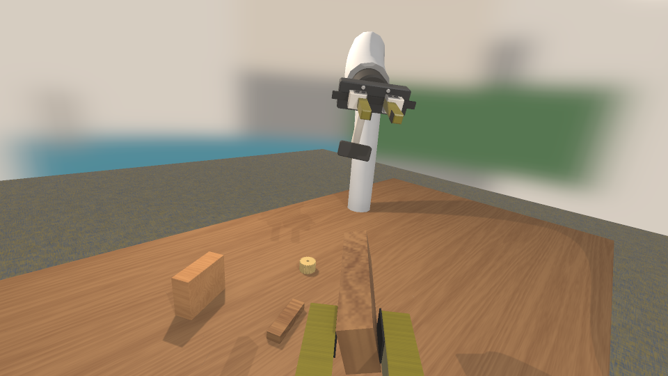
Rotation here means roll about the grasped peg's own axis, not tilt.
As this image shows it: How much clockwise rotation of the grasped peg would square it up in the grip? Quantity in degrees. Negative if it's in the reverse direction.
+14
